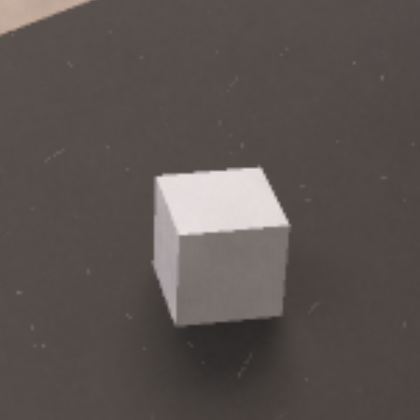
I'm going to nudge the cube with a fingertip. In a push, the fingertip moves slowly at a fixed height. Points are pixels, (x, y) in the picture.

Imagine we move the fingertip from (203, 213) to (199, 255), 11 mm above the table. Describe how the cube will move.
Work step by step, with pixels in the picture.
In the picture, it goes mostly down.
The center of mass is at (218, 245). Projected to the push's height, it's at (217, 266).
The push's line passes left of the center of mass.
Pushing down, left of the center of mass, turns it counterclockwise.
Answer: It slides, and turns counterclockwise by about 10° (seen from above).
